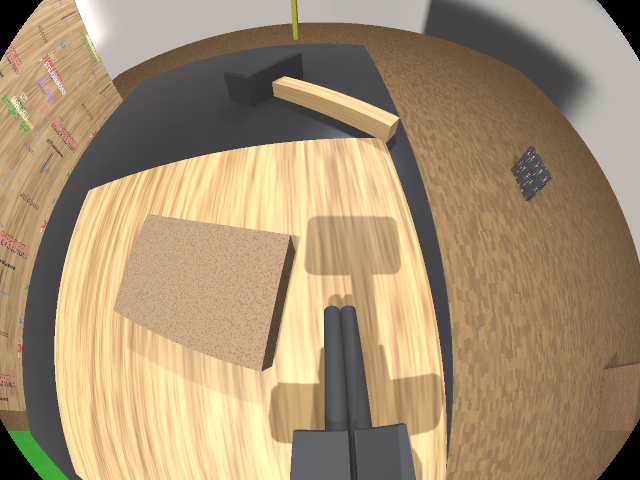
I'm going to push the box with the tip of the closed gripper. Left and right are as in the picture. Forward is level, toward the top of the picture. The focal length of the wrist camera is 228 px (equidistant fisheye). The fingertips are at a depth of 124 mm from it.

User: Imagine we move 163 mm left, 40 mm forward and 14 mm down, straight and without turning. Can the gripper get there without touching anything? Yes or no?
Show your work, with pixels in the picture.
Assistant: Path of the gripper's tip: (339, 312) to (143, 252)
Height above the table: 22 mm to 9 mm
After 28 mm, a finger hits the box at (277, 299).
Answer: No
